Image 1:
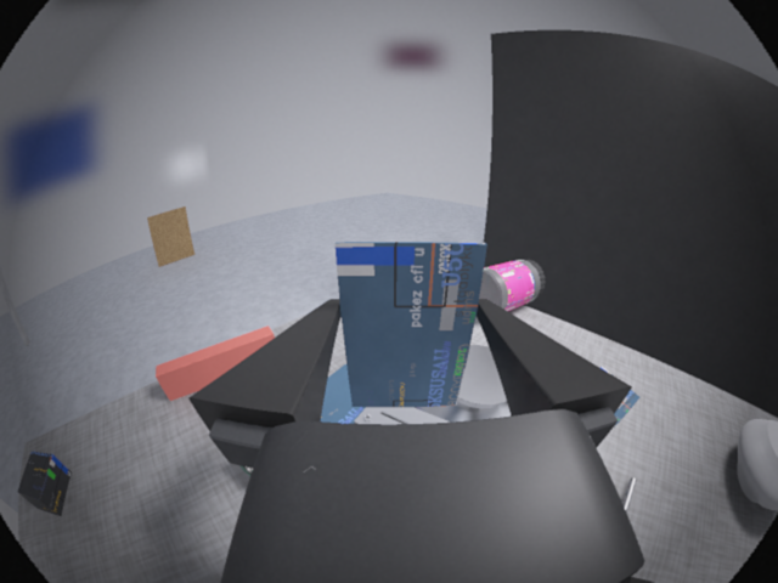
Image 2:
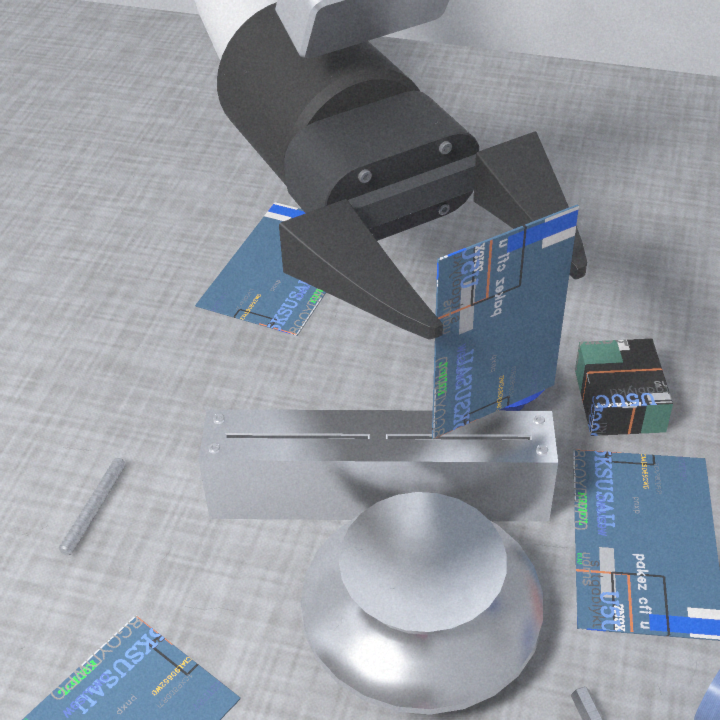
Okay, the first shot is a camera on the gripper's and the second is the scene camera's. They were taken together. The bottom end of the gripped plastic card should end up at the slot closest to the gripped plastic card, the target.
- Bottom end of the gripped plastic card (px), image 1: (404, 407)
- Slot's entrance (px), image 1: (424, 431)
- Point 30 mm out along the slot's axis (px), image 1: (430, 395)
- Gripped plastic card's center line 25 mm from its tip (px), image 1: (406, 372)
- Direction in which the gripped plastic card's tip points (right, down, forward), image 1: [0.00, 0.89, 0.46]
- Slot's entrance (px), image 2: (458, 436)
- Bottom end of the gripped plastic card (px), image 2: (494, 411)
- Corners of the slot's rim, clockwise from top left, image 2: (389, 435), (528, 435), (528, 438), (389, 438)
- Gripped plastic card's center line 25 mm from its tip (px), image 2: (498, 364)
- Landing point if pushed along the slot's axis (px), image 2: (491, 436)
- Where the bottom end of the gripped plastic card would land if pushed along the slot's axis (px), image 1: (403, 422)
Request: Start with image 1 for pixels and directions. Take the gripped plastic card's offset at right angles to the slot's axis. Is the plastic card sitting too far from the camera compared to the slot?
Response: Yes
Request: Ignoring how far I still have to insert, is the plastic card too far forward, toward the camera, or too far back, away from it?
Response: It's too far back.
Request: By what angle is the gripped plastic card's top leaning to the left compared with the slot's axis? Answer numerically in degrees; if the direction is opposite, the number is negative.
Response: 0
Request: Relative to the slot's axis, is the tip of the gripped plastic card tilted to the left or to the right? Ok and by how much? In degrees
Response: 0°
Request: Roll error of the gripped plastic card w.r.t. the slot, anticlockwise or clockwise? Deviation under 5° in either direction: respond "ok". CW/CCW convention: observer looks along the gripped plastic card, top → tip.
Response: Anticlockwise
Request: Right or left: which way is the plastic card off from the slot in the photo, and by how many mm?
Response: Left, 12 mm
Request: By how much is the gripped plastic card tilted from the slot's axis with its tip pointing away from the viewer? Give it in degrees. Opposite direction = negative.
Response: 0
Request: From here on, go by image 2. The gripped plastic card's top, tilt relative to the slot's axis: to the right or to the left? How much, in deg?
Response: 0°
